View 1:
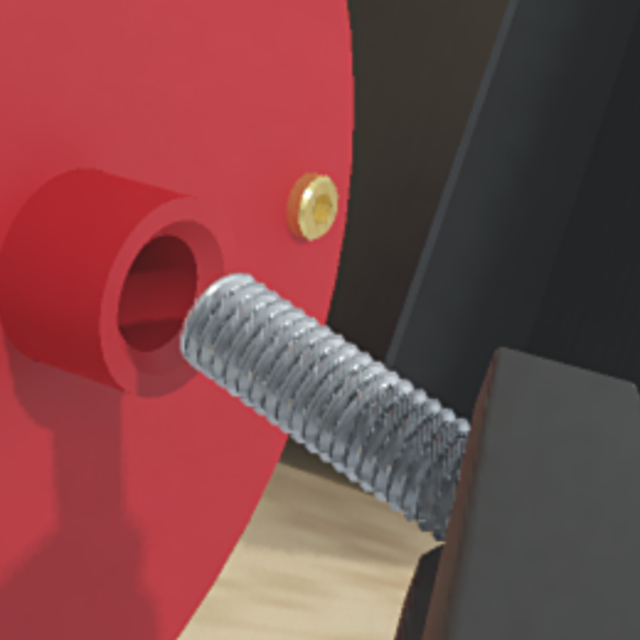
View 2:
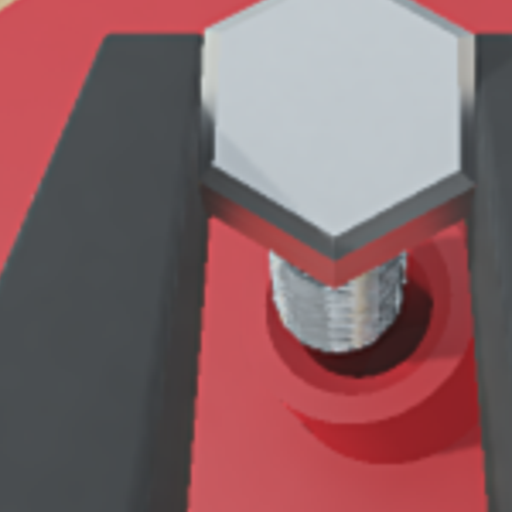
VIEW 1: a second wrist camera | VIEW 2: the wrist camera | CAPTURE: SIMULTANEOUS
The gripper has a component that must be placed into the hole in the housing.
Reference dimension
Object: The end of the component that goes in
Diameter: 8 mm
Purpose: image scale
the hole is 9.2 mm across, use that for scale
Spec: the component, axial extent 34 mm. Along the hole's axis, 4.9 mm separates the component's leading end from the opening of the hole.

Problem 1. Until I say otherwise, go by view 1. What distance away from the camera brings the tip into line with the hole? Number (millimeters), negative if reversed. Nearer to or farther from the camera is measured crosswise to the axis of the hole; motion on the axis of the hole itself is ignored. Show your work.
View 1: tip at [216, 317], hole at [173, 298]
View 2: tip at [337, 289], hole at [357, 299]
Let g be the gap along the axis, d the offset away from view 1's camera, and s the offset downward in view 1
s ≈ 0.4 mm
In view 1 it looks 3.4 mm out along the axis: 0.8 g + 0.6 d = 3.4
In view 2 it looks -0.6 mm across the axis (right is positive): 0.89 d + 0.45 s = -0.6
Solving: g = 4.9 mm, d = -0.9 mm
=> 0.9
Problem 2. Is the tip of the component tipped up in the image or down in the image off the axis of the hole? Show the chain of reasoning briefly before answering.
Tip at [216, 317]
20 mm back along its center line: [423, 460]
If it were straight, that would be at [449, 391]
The difference has a component of 74.8 px down in the image
At about 14.62 px/mm, that's 74.8 / 14.62 = 5.1 mm
Its rear end leans asin(5.1 / 20) = 15° that way, so its tip points up in the image
=> up
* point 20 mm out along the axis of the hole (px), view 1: [396, 368]
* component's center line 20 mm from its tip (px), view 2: [337, 193]
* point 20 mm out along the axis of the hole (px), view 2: [271, 184]
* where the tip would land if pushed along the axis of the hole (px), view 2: [356, 314]
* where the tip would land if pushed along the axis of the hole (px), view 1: [165, 301]
